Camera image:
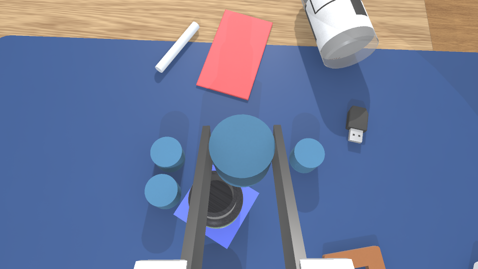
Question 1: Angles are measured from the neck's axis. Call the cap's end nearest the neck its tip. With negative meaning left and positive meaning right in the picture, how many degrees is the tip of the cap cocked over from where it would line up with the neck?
3°
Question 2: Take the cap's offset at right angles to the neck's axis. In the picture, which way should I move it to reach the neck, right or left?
left
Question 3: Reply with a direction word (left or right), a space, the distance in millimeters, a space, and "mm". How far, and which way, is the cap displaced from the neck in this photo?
right 13 mm
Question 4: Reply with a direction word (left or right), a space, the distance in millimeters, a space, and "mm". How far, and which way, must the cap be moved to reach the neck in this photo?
left 13 mm
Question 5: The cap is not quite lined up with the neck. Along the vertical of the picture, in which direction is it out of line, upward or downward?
Upward
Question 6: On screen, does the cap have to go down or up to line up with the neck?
Down
